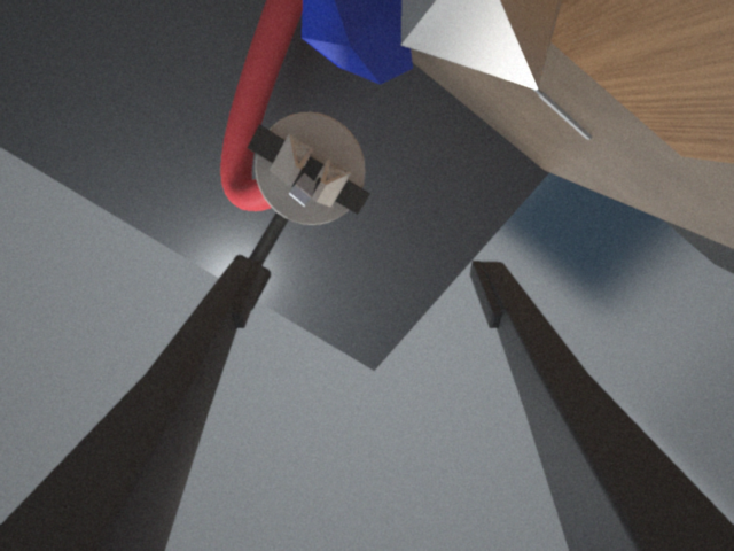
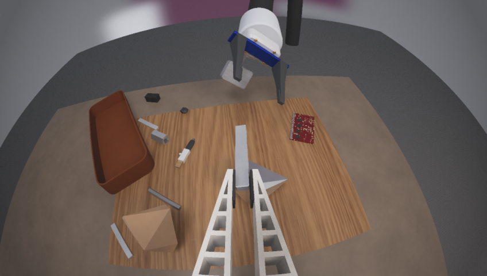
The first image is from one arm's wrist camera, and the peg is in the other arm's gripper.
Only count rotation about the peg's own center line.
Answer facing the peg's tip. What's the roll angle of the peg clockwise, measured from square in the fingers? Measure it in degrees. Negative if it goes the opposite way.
9
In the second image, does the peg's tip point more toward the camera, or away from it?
Away
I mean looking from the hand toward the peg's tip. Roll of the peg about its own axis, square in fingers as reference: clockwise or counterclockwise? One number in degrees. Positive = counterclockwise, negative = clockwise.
9
